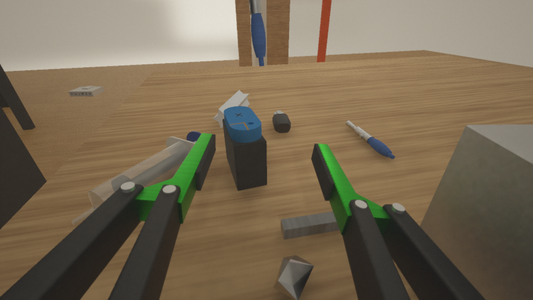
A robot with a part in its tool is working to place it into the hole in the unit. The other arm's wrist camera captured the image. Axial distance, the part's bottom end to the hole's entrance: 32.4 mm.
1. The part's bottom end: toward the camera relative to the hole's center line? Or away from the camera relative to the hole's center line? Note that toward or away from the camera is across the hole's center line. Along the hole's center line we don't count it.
away
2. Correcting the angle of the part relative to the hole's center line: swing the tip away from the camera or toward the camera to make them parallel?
away
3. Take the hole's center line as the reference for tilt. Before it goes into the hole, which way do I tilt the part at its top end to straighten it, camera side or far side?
Camera side
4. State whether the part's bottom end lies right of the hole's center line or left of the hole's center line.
right
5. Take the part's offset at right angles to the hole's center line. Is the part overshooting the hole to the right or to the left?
right
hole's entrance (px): (250, 123)
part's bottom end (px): (261, 66)
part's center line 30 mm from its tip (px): (256, 18)
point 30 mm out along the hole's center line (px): (248, 78)
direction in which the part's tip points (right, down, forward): [0.11, 0.91, 0.40]
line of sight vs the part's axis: 86 deg
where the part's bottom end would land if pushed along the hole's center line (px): (262, 109)
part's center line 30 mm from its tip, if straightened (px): (260, 18)
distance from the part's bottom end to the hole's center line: 29 mm
